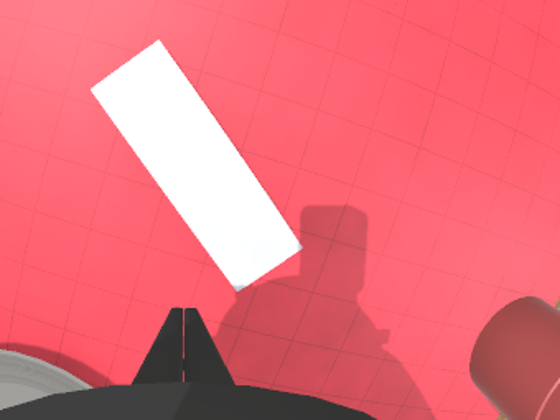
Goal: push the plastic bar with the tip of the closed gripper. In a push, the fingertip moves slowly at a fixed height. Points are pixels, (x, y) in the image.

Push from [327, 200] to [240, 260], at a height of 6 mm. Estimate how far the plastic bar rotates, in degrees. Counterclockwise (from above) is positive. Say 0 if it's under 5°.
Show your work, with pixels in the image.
In the image, it goes mostly left.
The center of mass is at [199, 168].
The push's line passes below the center of mass.
Pushing left, below the center of mass, turns it clockwise.
Answer: -24
